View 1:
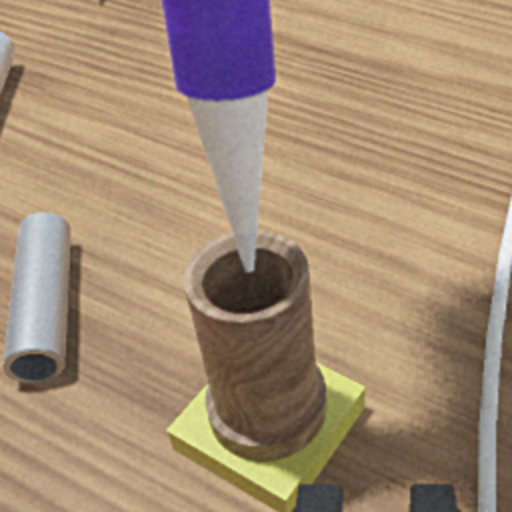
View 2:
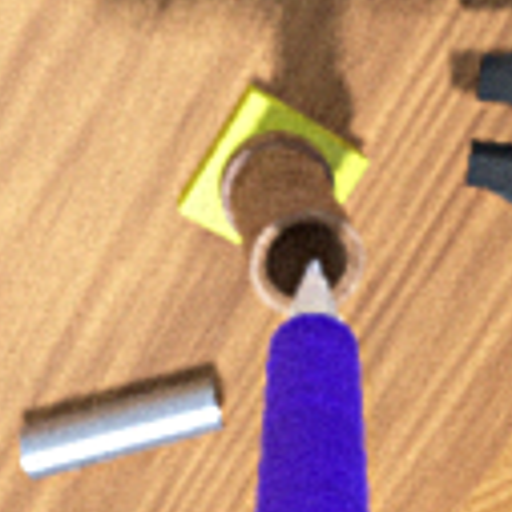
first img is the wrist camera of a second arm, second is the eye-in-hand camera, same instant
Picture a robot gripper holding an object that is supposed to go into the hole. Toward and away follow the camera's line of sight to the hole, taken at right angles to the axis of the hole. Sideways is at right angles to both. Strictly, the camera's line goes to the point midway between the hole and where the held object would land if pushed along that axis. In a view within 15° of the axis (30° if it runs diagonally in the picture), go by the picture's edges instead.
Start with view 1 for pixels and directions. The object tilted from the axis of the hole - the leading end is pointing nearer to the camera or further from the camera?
Nearer
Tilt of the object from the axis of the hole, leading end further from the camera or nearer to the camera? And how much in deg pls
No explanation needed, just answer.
10.1° nearer
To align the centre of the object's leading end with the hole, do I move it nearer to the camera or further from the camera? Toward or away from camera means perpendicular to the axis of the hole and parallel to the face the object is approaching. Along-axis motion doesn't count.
Further
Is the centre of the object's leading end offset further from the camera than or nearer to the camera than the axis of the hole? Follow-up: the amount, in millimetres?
1 mm nearer
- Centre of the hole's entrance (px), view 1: (247, 273)
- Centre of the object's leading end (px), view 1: (249, 269)
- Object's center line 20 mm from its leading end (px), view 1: (238, 179)
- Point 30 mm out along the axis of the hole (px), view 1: (227, 151)
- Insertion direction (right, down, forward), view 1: [-0.02, 0.71, 0.70]
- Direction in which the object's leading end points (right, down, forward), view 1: [0.00, 0.83, 0.56]
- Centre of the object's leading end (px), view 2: (314, 264)
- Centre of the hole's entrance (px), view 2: (308, 264)
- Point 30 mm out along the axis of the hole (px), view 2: (335, 328)
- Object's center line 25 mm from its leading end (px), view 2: (313, 319)
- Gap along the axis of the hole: 2 mm
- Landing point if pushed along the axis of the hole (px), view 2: (312, 261)
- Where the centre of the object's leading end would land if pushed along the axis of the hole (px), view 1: (250, 276)
